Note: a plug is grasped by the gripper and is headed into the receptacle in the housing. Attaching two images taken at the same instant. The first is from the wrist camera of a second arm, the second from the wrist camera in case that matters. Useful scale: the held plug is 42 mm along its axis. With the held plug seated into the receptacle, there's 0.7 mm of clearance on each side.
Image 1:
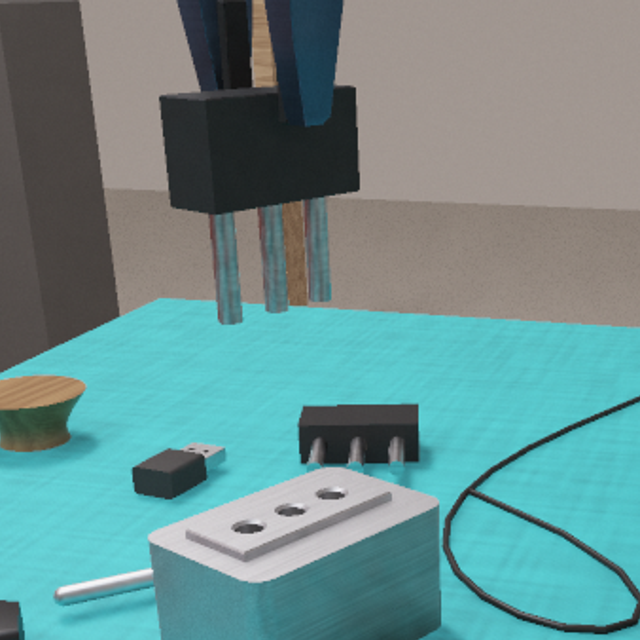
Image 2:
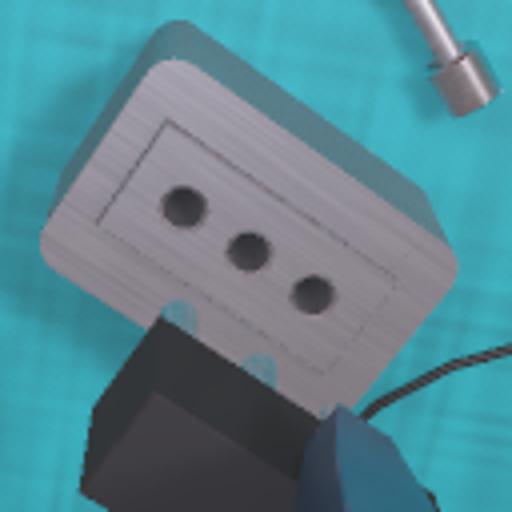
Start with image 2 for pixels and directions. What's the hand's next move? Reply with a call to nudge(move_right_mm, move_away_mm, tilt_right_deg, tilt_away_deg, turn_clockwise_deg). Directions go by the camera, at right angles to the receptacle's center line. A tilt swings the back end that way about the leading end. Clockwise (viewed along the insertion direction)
nudge(0.0, 0.0, 0, 0, 0)
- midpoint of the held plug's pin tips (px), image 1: (277, 310)
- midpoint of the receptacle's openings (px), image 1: (291, 509)
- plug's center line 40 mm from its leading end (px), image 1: (261, 98)
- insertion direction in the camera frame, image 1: [0.00, 0.90, 0.43]
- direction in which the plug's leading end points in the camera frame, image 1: [0.00, 0.90, 0.43]
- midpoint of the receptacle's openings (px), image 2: (249, 254)
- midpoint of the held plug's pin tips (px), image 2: (259, 370)
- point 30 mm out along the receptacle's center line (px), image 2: (255, 329)
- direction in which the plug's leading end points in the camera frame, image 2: [0.00, -0.45, 0.89]
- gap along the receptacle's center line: 0.0434 m
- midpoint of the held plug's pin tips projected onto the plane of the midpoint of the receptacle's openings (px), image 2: (249, 254)
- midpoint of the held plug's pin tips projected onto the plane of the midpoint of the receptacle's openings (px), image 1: (291, 509)
